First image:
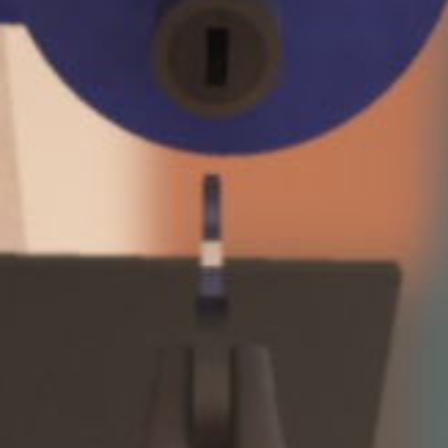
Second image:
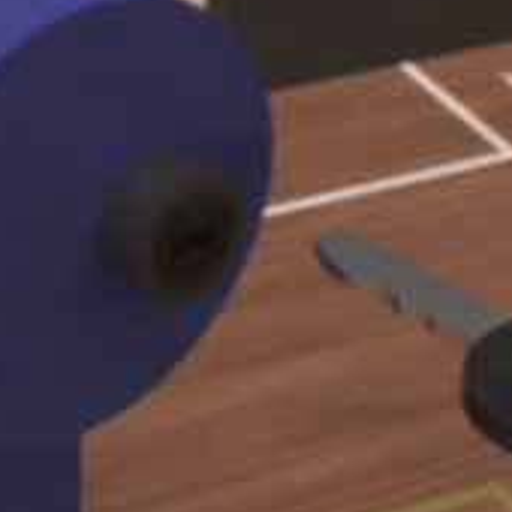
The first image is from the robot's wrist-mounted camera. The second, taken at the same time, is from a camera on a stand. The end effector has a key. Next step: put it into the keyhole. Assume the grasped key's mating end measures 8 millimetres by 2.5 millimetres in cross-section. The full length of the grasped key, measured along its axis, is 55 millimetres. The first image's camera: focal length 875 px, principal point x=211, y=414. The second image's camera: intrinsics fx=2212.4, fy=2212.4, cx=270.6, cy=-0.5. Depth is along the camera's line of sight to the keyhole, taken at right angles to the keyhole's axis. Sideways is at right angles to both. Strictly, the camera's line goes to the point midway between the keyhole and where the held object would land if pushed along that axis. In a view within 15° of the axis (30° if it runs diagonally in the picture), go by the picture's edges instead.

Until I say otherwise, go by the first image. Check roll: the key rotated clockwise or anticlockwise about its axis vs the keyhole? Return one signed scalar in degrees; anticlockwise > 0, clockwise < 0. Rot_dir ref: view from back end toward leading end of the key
2

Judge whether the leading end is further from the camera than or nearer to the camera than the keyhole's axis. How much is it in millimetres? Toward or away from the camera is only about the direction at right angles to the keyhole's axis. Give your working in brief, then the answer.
The first image: leading end at x=211, y=181, keyhole at x=217, y=58
The second image: leading end at x=321, y=242, keyhole at x=193, y=241
Let g be the gap along the axis, d the offset away from the first image's camera, and s the offset to the right in the first image
s ≈ -0.8 mm
In the first image it looks 16.2 mm out along the axis: 0.47 g + 0.88 d + 0.01 s = 16.2
In the second image it looks 14.0 mm out along the axis: 0.76 g + 0.46 d - 0.46 s = 14.0
Solving: g = 10.0 mm, d = 13.1 mm
So: 13.1 mm further

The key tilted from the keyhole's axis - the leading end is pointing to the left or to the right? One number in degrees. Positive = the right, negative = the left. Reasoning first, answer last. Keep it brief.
Leading end at x=211, y=181
30 mm back along its center line: x=211, y=333
If it were straight, that would be at x=211, y=331
The difference has a component of 0.0 px to the left
At about 8.26 px/mm, that's 0.0 / 8.26 = 0.0 mm
Its back end leans asin(0.0 / 30) = 0° that way
So: 0

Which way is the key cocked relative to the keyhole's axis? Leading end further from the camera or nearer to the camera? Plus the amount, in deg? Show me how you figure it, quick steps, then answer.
If it were straight, the key would be seen about 36° from end-on
It's seen about 36° from end-on
Its back end leans 36 - 36 = 0°
So: 0°

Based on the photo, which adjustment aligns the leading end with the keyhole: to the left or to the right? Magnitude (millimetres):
0.8 mm right

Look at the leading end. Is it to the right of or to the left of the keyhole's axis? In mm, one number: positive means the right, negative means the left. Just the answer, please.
-0.8
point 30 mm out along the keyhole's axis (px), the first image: x=218, y=190
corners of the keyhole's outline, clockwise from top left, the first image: x=206, y=27, x=229, y=27, x=227, y=87, x=205, y=86
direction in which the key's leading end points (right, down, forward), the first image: [0.00, -0.78, 0.63]
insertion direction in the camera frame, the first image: [0.00, -0.77, 0.64]
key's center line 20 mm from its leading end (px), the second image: x=434, y=307
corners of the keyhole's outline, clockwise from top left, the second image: x=167, y=241, x=219, y=219, x=219, y=240, x=167, y=262
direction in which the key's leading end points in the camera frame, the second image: [-0.68, -0.33, 0.65]
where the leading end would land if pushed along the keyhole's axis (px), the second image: x=268, y=210
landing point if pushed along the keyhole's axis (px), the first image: x=211, y=140
